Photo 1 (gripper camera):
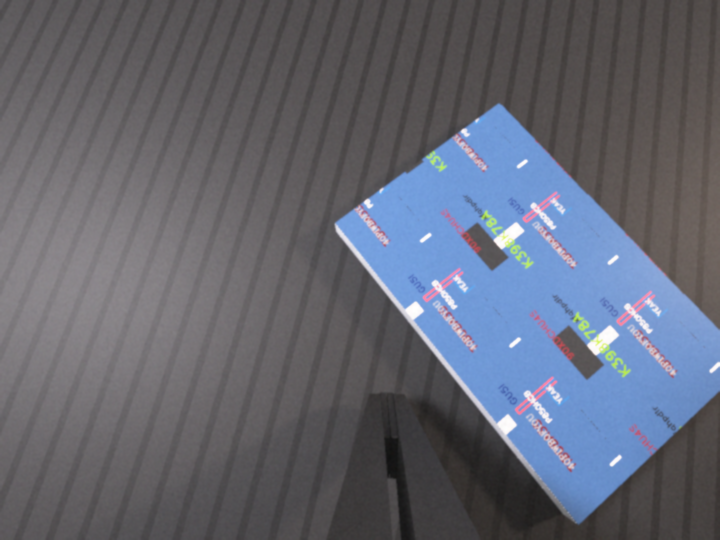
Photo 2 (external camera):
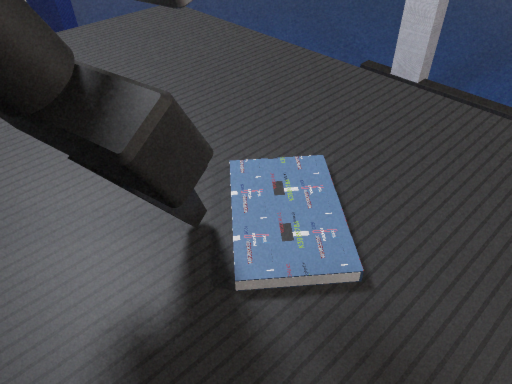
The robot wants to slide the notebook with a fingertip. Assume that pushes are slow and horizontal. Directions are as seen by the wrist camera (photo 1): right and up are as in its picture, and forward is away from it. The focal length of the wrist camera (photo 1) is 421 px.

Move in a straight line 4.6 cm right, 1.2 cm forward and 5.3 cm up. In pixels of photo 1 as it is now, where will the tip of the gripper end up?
[495, 273]

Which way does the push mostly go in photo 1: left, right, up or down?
up

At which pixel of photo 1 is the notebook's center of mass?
[528, 292]

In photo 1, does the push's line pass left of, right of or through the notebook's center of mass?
Left of it

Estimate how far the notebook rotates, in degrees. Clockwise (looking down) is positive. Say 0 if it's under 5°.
20

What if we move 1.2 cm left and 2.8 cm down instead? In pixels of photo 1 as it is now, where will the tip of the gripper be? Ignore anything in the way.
[355, 484]

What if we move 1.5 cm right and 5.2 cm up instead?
[423, 275]

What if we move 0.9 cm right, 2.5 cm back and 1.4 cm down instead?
[418, 477]
